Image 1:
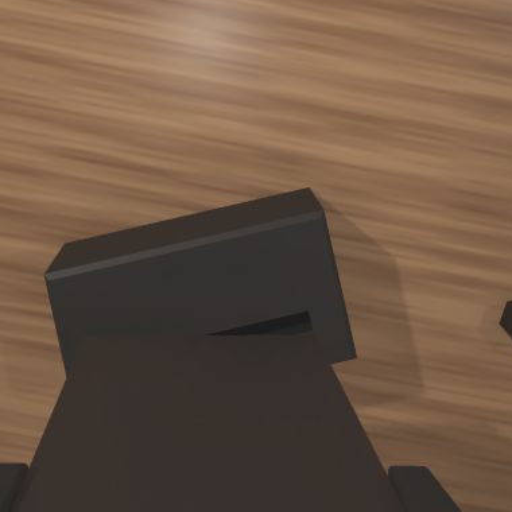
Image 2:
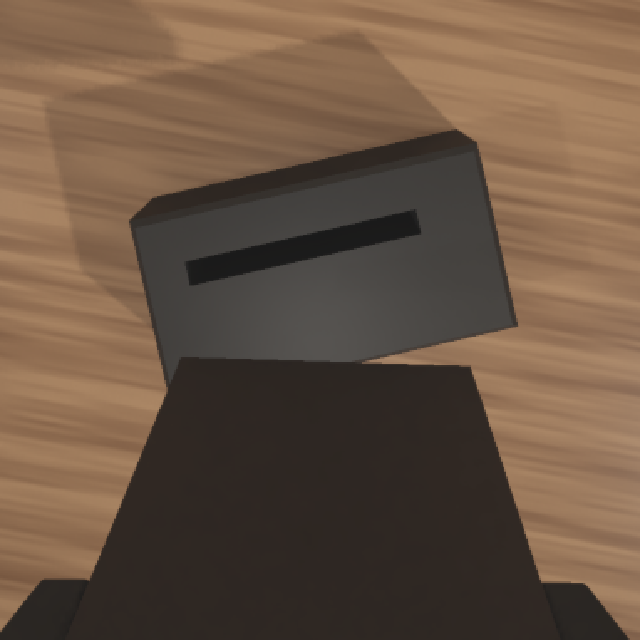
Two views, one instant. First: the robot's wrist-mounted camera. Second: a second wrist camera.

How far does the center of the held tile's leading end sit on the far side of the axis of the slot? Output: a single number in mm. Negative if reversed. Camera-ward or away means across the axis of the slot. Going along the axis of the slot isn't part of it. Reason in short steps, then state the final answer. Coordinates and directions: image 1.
Image 1: leading end at (200, 347), slot at (218, 342)
Image 2: leading end at (324, 374), slot at (303, 247)
Let g be the gap along the axis, d the offset away from image 1's camera, and s the offset to the right in image 1
s ≈ -5.2 mm
In image 1 it looks 1.1 mm out along the axis: 0.51 g + 0.86 d + 0.02 s = 1.1
In image 2 it looks 26.0 mm out along the axis: 0.31 g - 0.95 d + 0.07 s = 26.0
Solving: g = 31.7 mm, d = -17.4 mm
Answer: -17.4
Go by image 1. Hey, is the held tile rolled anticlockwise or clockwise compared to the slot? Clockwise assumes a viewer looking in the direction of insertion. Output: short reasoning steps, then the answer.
Across its leading end, its midline runs from (83, 348) to (315, 346)
Matched to the slot, that would run from (85, 378) to (312, 317)
So it's rolled about 14° clockwise
Answer: Clockwise
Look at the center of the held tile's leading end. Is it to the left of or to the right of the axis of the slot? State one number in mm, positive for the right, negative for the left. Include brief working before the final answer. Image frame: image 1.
Leading end at (200, 347), slot at (218, 342)
Gap along the axis ≈ 31.7 mm
Pushed straight in, it lands at (201, 290)
Its miss has a component of 15.6 px to the left
Scale that way ≈ 3.01 px/mm
Offset = 15.6 / 3.01 = 5.2 mm
Answer: -5.2
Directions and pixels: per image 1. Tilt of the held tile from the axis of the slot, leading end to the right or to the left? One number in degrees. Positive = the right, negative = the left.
-2
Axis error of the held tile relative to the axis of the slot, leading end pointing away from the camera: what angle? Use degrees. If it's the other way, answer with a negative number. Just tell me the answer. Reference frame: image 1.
6
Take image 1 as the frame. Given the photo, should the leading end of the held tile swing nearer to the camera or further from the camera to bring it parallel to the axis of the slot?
Nearer
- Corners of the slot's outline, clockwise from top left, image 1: (122, 354), (308, 310), (312, 330), (126, 374)
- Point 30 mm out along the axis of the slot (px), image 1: (220, 407)
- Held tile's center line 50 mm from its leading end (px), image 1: (207, 488)
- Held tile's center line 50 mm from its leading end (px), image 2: (316, 593)
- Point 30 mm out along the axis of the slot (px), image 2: (300, 292)
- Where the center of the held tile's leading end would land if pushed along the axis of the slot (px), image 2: (323, 312)
